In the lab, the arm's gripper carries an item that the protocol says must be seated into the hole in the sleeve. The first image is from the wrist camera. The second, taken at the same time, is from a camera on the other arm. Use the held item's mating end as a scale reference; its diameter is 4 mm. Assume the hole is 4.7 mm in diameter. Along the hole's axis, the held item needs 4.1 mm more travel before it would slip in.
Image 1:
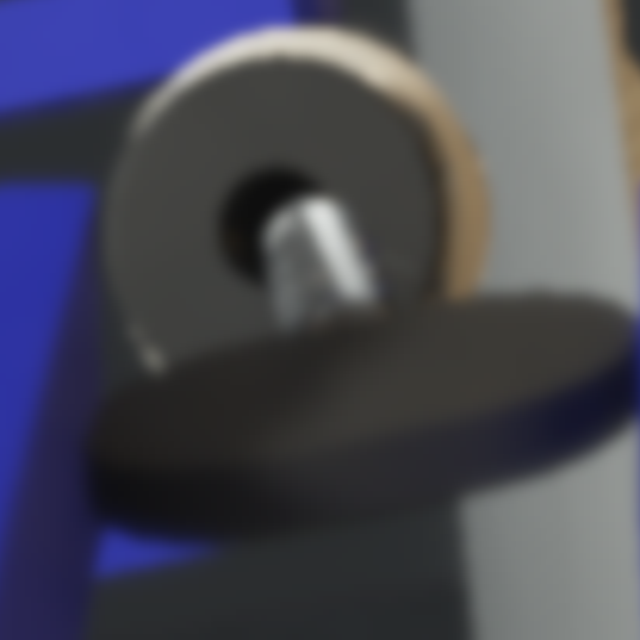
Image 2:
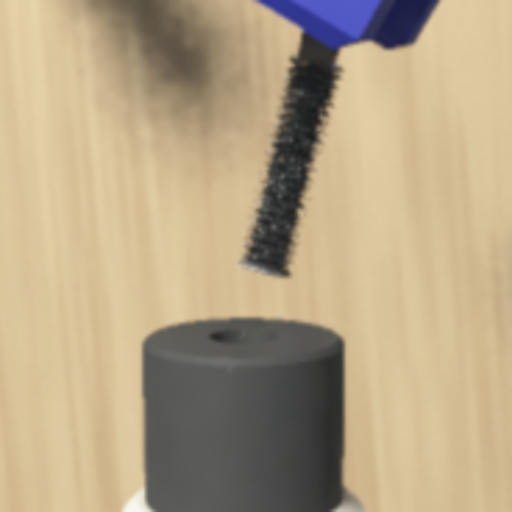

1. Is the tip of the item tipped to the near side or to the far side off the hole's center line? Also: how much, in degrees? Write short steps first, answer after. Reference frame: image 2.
If it were straight, the item would be seen about 81° from end-on
It's seen about 86° from end-on
Its rear end leans 86 - 81 = 5° to the far side, so its tip points to the near side
Answer: Near side, 5 degrees

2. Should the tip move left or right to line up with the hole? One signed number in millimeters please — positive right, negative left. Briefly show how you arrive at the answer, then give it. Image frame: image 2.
Tip at [263, 271], hole at [243, 336]
Gap along the axis ≈ 4.1 mm
Pushed straight in, it lands at [263, 331]
Its miss has a component of 19.6 px right
Scale that way ≈ 14.7 px/mm
Offset = 19.6 / 14.7 = 1.3 mm
Answer: -1.3

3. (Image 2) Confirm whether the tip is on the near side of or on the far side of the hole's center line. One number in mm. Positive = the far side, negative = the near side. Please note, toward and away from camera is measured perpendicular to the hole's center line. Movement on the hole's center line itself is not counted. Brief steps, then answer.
Tip at [263, 271], hole at [243, 336]
Gap along the axis ≈ 4.1 mm
Pushed straight in, it lands at [263, 331]
Its miss has a component of 5.4 px to the far side
Scale that way ≈ 3.1 px/mm
Offset = 5.4 / 3.1 = 1.7 mm
Answer: 1.7

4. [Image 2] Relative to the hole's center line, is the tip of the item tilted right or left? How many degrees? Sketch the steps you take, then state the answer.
Tip at [263, 271]
10 mm back along its center line: [300, 128]
If it were straight, that would be at [263, 123]
The difference has a component of 37.0 px right
At about 14.9 px/mm, that's 37.0 / 14.9 = 2.5 mm
Its rear end leans asin(2.5 / 10) = 14° that way, so its tip points left
Answer: Left, 14 degrees

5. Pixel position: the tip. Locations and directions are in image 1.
[318, 251]

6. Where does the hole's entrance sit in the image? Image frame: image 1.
[274, 226]

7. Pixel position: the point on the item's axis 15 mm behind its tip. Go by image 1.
[352, 361]

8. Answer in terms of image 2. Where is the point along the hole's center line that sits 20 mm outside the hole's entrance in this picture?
[242, 33]

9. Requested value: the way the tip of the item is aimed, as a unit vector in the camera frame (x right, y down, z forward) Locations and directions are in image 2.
[-0.25, 0.96, 0.08]

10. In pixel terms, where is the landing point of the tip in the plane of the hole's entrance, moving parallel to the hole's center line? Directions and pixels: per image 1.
[324, 249]
